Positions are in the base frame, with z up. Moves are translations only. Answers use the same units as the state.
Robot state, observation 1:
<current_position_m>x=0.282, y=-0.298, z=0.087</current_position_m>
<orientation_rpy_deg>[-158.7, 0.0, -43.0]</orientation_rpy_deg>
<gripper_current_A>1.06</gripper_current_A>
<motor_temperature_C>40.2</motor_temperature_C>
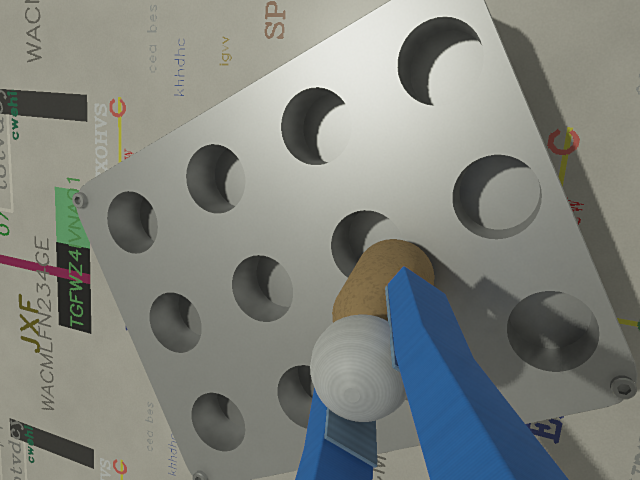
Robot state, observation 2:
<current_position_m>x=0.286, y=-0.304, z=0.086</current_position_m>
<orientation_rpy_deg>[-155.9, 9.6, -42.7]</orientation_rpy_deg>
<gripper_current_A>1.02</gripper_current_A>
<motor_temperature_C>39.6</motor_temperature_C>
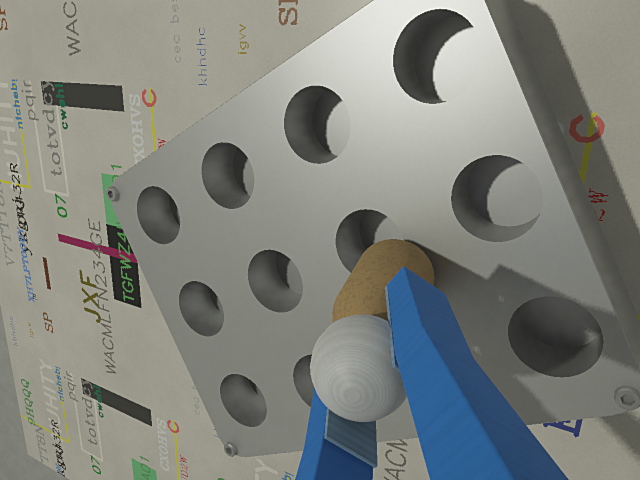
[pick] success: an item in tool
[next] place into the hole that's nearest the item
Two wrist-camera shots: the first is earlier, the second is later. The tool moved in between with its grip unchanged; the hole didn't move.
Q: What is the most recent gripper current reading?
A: 1.02 A
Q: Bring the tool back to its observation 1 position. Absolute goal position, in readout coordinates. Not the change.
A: x=0.282, y=-0.298, z=0.087
